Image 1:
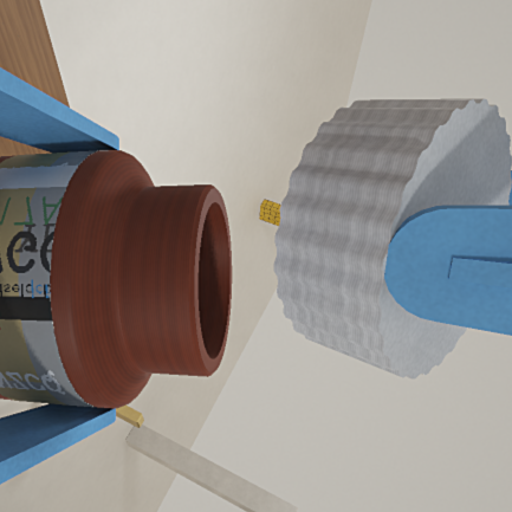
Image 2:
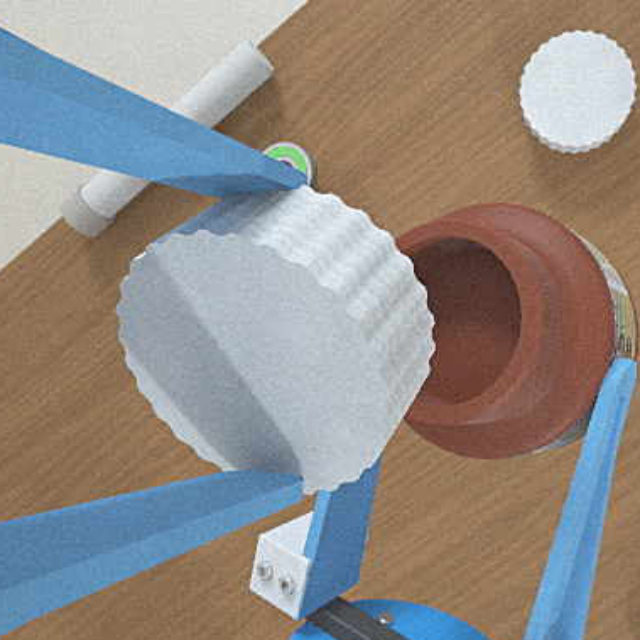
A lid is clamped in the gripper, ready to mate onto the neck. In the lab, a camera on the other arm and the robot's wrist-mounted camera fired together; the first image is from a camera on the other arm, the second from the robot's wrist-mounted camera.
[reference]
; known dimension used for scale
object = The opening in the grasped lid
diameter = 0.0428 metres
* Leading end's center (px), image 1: (352, 227)
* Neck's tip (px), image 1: (216, 280)
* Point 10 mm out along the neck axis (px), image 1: (262, 281)
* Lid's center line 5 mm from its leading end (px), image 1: (376, 232)
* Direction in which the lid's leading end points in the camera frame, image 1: [-0.66, -0.25, 0.71]
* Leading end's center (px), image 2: (306, 313)
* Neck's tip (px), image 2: (440, 319)
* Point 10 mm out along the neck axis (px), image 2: (415, 314)
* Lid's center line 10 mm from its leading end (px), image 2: (277, 343)
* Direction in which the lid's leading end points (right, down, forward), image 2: [0.36, -0.49, 0.80]
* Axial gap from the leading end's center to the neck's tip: 28 mm
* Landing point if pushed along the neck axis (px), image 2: (389, 327)
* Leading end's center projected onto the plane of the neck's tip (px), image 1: (212, 229)

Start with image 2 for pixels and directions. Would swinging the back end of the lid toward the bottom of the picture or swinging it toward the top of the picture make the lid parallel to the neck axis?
Up

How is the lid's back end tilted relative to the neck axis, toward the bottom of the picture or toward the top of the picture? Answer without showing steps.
Down

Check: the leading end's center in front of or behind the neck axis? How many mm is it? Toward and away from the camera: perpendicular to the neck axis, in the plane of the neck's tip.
Behind, 11 mm

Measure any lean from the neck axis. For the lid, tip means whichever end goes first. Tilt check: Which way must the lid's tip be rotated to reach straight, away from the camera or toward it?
The tip must be rotated 11° toward the camera.

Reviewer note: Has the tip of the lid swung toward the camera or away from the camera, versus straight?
The tip has swung 11° away from the camera.

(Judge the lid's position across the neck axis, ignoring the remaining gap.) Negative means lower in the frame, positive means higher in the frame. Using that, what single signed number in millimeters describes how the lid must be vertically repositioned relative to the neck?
+3 mm

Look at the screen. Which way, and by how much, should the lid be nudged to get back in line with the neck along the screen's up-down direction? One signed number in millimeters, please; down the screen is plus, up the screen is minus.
-3 mm
